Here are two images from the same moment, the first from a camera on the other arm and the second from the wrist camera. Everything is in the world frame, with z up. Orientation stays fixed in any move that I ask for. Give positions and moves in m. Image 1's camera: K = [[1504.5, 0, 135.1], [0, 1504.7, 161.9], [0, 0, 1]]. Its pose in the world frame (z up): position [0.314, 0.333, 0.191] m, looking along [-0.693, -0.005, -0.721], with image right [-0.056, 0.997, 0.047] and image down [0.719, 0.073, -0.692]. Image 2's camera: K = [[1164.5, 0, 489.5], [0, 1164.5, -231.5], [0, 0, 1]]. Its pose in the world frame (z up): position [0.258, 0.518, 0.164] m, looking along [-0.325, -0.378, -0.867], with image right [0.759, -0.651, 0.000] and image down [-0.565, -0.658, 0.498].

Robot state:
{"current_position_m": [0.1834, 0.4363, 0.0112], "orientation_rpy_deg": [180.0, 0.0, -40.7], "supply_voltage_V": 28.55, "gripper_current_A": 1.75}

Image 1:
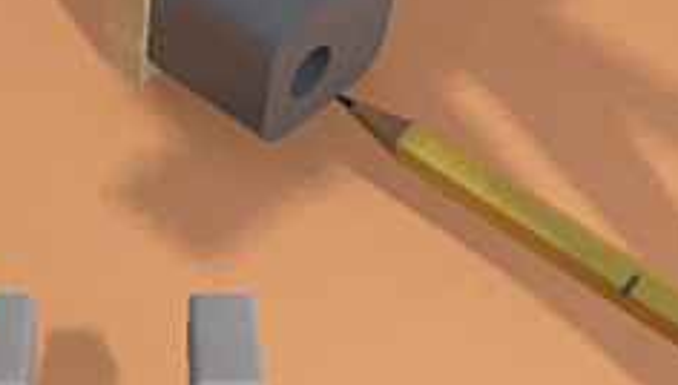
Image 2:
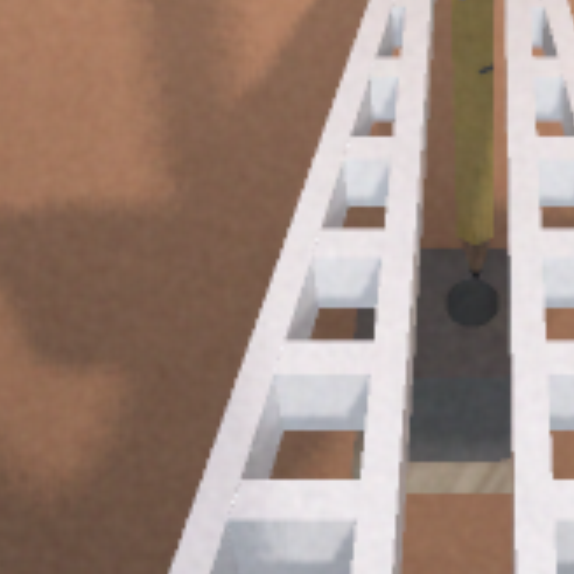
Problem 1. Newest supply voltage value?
28.55 V
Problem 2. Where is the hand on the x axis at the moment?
0.1834 m
